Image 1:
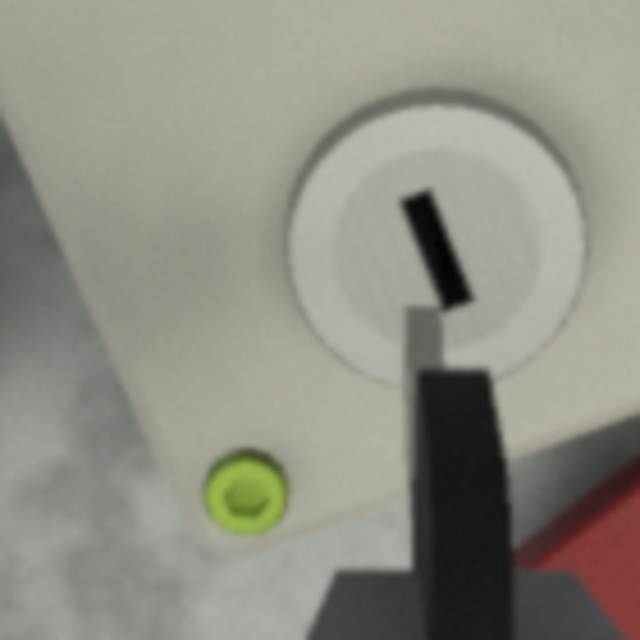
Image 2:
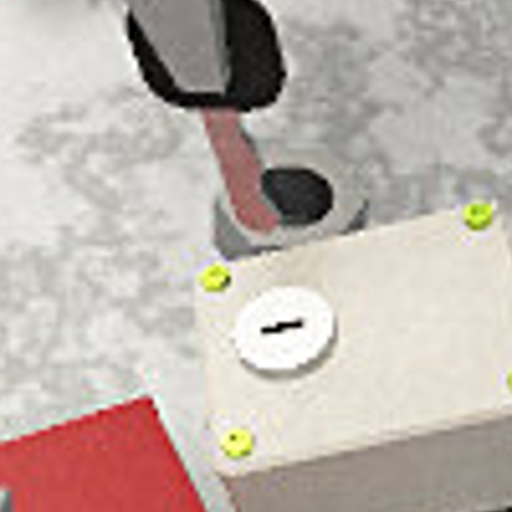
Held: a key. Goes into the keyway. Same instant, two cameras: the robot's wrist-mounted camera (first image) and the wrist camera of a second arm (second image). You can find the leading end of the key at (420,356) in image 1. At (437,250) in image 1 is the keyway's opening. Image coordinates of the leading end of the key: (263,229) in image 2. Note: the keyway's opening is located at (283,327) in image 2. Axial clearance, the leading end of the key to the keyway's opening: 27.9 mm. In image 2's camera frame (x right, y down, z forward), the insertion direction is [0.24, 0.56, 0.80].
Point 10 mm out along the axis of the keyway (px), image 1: (442,292)
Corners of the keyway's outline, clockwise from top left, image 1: (398,199), (430,187), (475,301), (443,313)
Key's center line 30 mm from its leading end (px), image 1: (442,554)
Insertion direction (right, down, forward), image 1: [0.00, -0.34, 0.94]
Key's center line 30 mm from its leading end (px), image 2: (226,113)
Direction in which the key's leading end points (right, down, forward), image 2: [0.24, 0.55, 0.80]
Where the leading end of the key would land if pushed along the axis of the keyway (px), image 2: (292,319)
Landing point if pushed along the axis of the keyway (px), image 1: (408,231)
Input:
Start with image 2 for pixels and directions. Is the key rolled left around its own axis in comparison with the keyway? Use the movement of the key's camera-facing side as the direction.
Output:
Yes
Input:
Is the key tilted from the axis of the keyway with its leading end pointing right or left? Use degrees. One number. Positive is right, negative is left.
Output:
0.2
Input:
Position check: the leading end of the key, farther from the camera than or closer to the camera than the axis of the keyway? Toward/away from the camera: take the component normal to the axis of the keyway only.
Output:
Farther
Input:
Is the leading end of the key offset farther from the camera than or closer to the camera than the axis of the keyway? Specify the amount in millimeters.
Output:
Farther, 1 mm
